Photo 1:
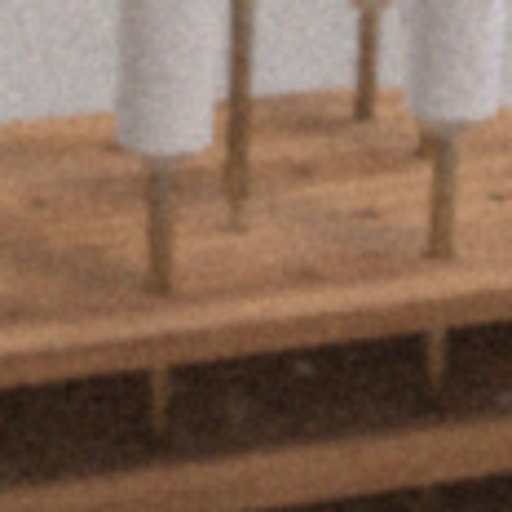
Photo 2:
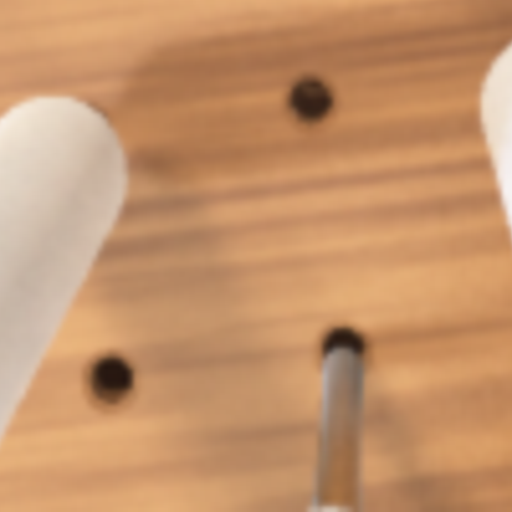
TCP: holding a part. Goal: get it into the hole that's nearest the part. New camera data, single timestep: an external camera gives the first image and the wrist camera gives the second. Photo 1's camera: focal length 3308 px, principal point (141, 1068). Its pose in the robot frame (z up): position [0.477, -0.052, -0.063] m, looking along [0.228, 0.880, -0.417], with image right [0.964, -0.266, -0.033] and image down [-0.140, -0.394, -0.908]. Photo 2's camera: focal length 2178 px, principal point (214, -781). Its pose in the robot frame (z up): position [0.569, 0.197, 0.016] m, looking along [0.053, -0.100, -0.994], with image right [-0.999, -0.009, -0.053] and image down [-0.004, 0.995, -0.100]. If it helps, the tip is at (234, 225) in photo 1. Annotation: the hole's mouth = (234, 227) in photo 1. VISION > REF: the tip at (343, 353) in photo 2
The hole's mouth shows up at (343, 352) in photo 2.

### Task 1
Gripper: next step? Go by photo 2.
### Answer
It's lined up and straight, so guide it straight in.
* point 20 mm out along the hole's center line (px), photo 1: (242, 10)
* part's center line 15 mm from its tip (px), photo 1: (240, 64)
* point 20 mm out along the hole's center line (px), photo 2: (338, 460)
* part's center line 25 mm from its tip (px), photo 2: (337, 495)
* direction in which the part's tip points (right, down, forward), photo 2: [0.07, 0.23, 0.97]
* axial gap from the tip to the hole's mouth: 0.1 mm
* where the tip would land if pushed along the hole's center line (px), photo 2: (343, 352)
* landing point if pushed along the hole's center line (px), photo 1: (234, 227)
